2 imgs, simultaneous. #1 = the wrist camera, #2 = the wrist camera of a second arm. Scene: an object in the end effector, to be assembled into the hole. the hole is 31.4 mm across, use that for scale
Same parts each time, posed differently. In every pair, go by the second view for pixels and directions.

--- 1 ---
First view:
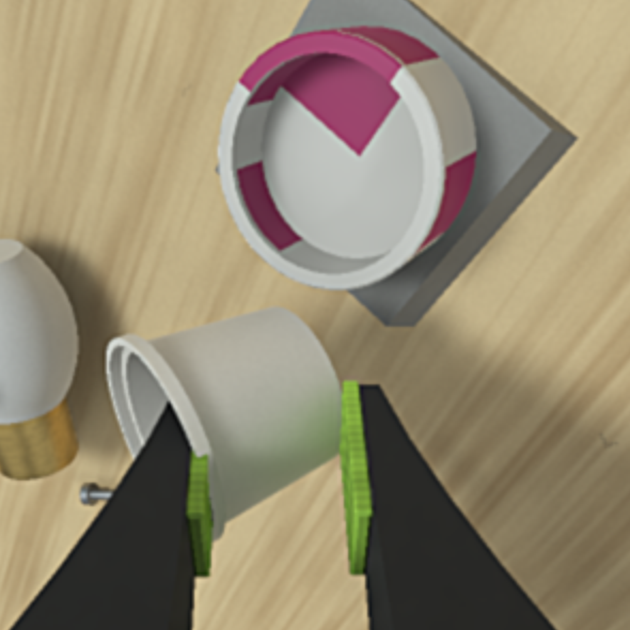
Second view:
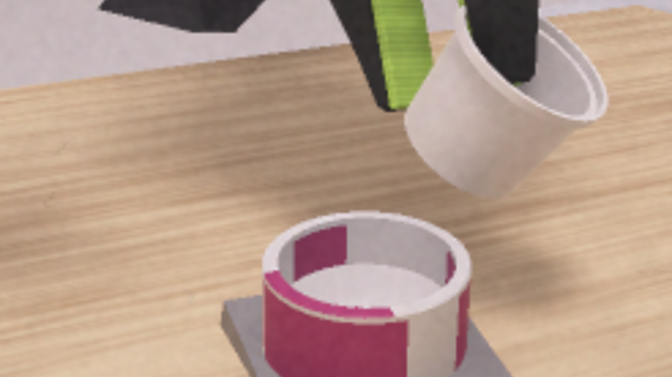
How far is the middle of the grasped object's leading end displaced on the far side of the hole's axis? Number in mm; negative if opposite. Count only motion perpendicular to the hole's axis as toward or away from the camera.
26
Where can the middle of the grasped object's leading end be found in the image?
(461, 148)
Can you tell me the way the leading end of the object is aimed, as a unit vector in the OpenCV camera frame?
[-0.55, 0.70, 0.46]
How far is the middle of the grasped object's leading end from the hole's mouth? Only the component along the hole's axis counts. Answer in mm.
10 mm

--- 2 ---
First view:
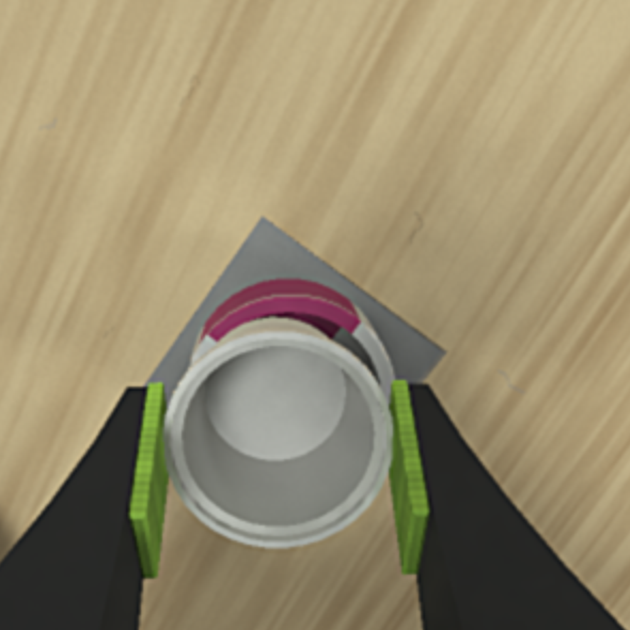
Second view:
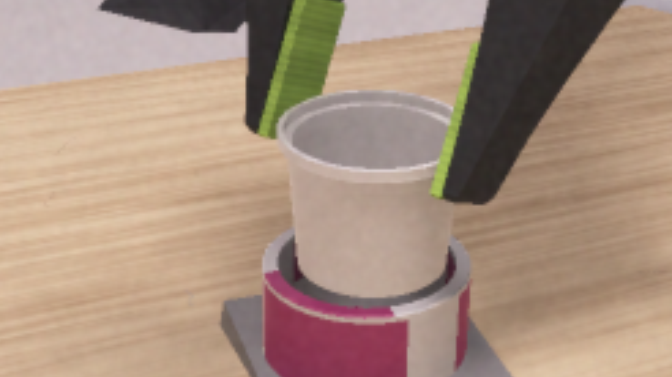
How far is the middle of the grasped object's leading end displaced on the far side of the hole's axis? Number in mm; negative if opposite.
-4
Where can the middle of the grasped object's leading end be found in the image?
(372, 258)
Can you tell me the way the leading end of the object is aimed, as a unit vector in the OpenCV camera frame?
[-0.05, 0.92, 0.39]
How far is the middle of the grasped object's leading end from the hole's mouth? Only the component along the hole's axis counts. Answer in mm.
2 mm

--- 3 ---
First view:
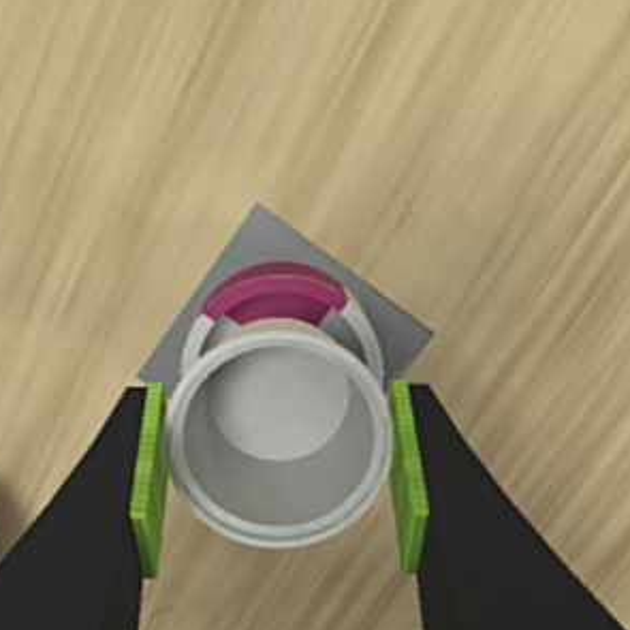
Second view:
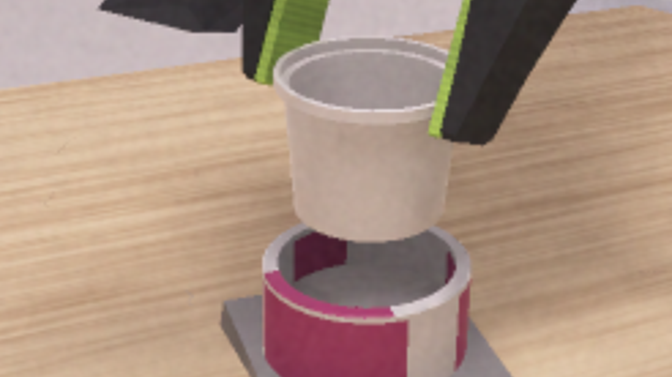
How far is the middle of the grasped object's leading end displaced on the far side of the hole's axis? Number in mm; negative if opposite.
-1
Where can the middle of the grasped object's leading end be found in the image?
(369, 204)
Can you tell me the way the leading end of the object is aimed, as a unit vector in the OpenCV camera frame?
[-0.05, 0.92, 0.39]
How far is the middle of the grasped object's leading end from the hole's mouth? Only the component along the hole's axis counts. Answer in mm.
12 mm

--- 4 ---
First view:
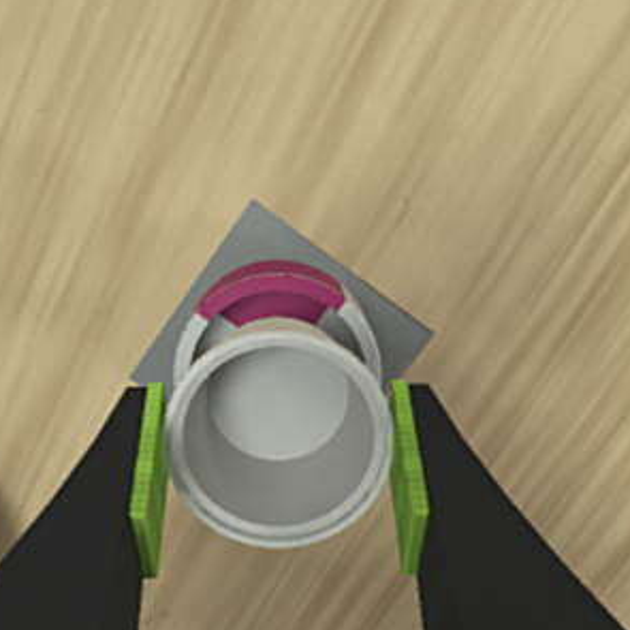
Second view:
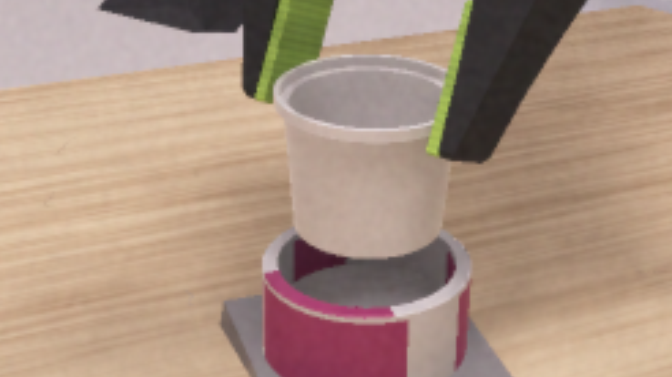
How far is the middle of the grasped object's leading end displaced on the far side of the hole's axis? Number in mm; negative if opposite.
0
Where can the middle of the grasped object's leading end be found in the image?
(368, 221)
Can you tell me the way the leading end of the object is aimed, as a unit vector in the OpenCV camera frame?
[-0.05, 0.92, 0.39]
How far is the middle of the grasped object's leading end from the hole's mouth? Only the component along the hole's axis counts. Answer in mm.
8 mm

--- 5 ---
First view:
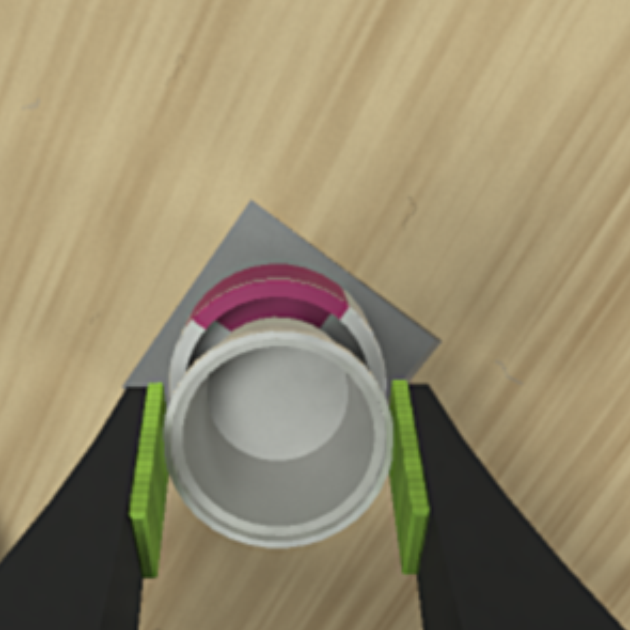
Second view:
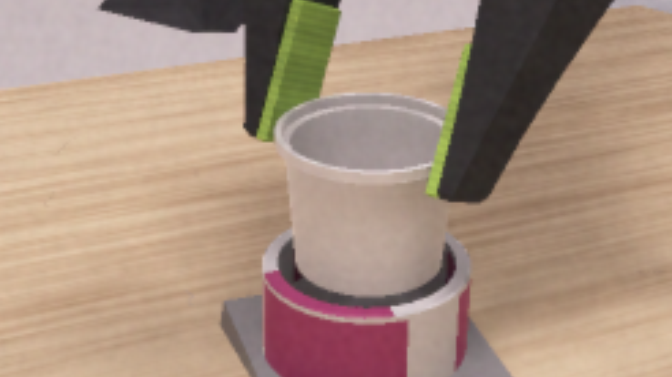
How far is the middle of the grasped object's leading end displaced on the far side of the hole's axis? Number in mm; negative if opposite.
0
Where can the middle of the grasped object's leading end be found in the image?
(368, 258)
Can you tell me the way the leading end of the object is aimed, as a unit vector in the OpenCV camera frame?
[-0.05, 0.92, 0.39]
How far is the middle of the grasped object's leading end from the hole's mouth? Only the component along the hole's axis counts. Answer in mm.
0 mm
